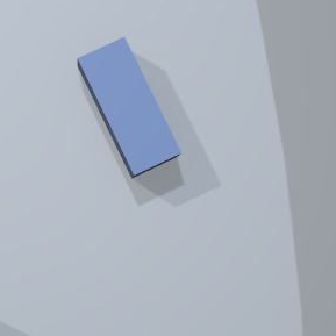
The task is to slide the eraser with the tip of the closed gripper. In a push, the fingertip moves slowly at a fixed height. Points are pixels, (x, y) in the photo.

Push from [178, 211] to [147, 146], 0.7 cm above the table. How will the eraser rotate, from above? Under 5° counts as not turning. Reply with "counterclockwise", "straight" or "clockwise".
straight
